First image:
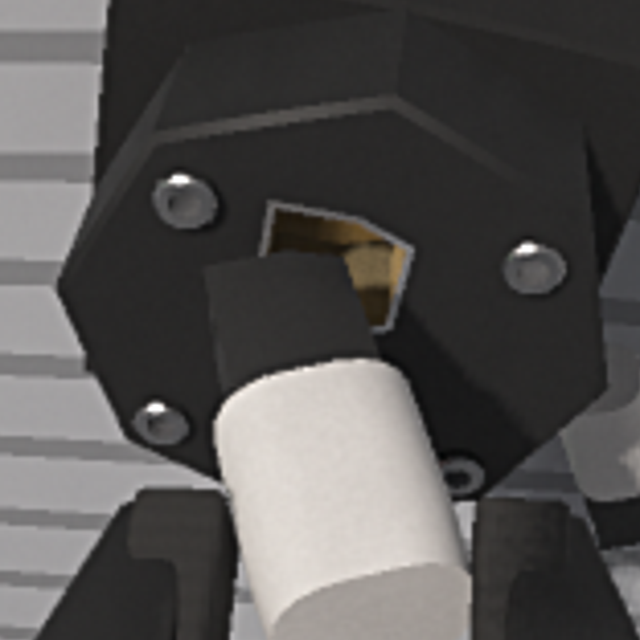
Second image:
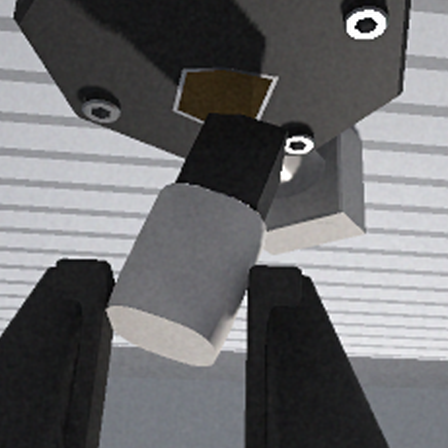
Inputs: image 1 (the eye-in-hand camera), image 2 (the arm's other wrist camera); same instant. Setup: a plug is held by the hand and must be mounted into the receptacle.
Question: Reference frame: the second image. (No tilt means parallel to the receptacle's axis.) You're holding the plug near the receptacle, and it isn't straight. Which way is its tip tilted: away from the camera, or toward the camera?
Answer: away

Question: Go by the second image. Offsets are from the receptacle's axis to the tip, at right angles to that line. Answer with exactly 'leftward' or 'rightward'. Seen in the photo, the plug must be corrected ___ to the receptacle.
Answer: leftward

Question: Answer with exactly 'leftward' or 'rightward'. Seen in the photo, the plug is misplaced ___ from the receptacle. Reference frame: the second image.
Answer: rightward

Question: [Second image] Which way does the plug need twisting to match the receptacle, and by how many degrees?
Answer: Clockwise, 12°

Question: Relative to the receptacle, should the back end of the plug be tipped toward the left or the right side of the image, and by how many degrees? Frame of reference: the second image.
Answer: Toward the right side, 18 degrees

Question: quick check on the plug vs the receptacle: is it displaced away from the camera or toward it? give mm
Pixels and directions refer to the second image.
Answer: away from the camera, 2 mm

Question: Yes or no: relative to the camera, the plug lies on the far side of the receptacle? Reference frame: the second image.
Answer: Yes

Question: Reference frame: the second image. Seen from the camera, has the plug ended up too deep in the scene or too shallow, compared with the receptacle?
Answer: Too deep
